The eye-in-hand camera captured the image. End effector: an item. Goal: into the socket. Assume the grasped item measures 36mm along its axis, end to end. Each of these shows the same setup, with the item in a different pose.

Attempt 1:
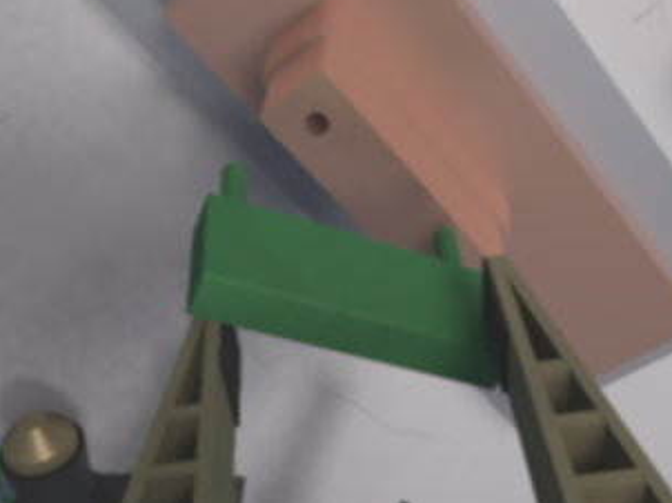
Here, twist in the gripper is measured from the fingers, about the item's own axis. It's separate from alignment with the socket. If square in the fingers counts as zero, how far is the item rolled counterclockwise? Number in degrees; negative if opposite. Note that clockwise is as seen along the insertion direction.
-28
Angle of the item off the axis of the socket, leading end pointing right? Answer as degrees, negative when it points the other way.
-9
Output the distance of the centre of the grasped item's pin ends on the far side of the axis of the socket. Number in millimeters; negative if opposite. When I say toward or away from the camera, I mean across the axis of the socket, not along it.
-2.1
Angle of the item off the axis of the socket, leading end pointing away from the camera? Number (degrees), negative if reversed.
-2
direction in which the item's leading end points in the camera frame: [-0.09, -0.62, 0.78]

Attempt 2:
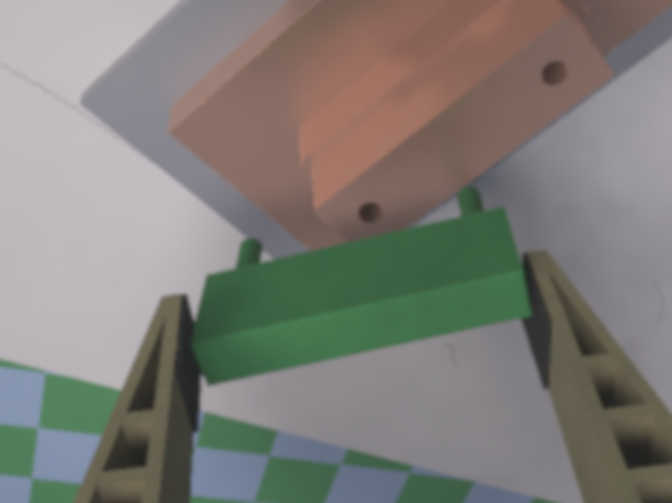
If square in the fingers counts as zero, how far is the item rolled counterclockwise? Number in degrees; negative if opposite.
+9
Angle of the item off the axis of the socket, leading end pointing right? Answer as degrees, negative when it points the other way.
+3
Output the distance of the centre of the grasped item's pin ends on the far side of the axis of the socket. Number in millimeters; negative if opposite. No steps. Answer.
+10.7
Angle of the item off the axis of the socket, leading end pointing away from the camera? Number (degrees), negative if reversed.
+9
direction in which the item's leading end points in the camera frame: [-0.02, -0.51, 0.86]

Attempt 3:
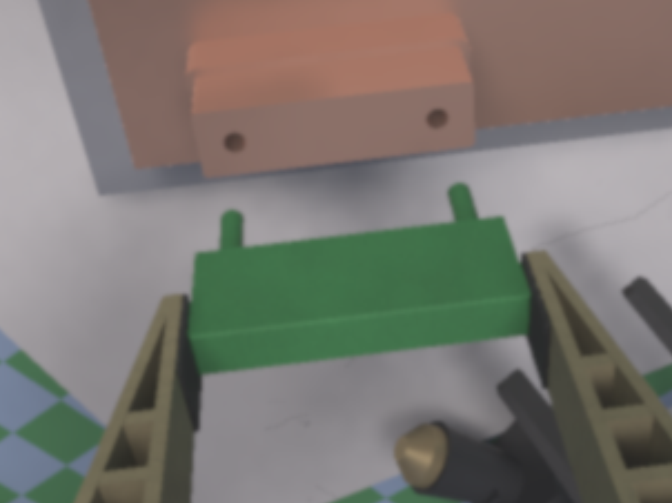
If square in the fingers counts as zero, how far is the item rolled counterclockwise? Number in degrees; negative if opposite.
0
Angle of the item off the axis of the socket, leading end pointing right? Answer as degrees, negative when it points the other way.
0
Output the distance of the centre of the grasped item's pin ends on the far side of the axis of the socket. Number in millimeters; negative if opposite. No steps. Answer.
0.0
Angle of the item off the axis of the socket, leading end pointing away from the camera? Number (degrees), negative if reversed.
0
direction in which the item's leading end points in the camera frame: [-0.09, -0.62, 0.78]

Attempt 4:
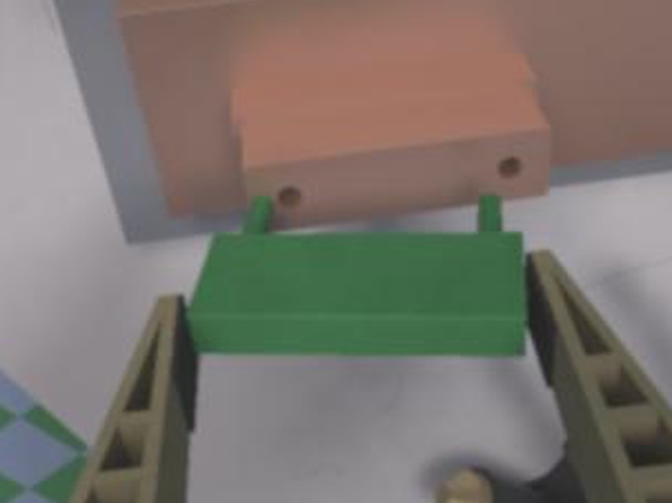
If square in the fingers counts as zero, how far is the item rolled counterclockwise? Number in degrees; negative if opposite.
0
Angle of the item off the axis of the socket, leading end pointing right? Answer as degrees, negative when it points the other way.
+12
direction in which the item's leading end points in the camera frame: [0.09, -0.63, 0.77]

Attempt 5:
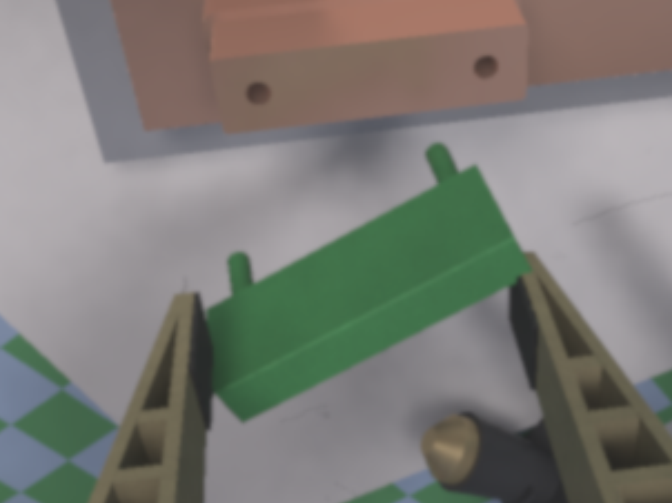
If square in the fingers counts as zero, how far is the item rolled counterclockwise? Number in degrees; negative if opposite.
+23
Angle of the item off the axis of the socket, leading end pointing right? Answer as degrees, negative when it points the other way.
-6
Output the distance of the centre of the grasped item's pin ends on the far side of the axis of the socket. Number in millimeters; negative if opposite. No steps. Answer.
+17.7
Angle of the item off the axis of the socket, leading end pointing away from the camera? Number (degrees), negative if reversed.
0
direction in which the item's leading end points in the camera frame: [-0.19, -0.60, 0.77]
